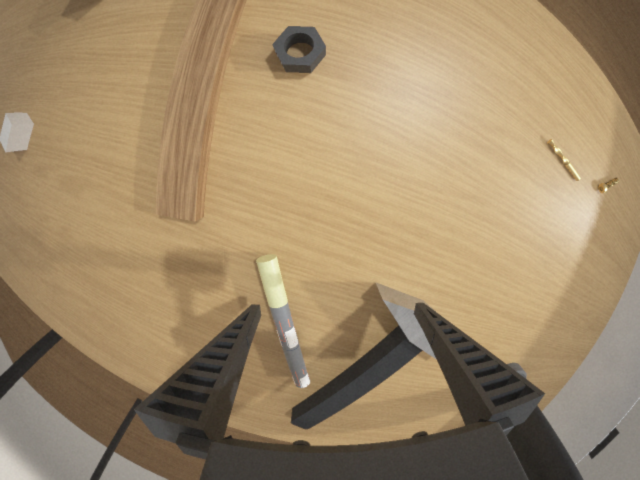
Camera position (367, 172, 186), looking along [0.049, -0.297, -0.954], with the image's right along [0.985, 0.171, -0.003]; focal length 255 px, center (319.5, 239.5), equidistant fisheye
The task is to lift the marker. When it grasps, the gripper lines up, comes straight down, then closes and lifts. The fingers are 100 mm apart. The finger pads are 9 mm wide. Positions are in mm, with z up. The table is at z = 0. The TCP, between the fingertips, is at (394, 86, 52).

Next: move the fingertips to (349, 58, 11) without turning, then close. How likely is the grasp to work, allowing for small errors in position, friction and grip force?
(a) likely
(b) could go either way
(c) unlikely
b
